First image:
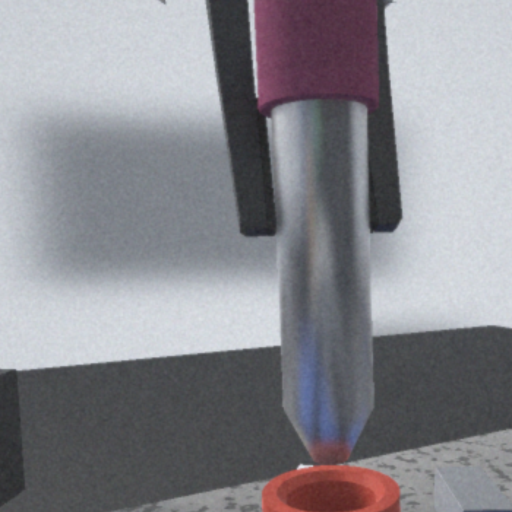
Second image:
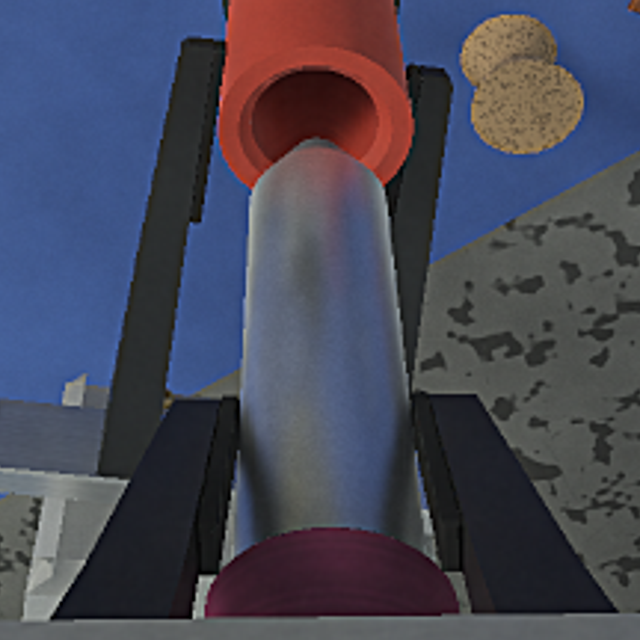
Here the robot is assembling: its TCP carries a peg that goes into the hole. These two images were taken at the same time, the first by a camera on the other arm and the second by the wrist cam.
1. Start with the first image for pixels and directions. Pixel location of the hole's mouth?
(330, 489)
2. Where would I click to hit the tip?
(330, 458)
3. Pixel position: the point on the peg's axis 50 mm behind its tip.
(323, 241)
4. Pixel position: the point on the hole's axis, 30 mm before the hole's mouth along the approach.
(326, 363)
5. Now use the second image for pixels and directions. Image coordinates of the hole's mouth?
(315, 130)
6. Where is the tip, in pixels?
(316, 159)
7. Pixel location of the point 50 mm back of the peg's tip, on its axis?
(324, 400)
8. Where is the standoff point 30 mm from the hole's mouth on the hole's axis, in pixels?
(318, 250)
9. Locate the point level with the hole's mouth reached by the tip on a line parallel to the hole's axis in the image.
(315, 131)
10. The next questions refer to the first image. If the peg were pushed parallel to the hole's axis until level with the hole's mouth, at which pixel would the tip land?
(331, 490)
